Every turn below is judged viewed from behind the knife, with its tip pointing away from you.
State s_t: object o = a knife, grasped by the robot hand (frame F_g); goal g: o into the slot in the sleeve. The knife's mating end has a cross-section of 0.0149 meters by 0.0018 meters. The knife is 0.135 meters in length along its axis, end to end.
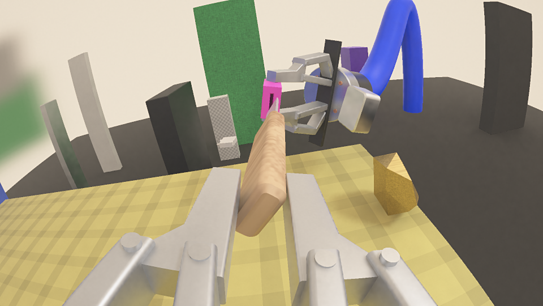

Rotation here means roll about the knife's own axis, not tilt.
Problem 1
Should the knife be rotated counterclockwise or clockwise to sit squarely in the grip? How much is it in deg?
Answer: counterclockwise, 26°
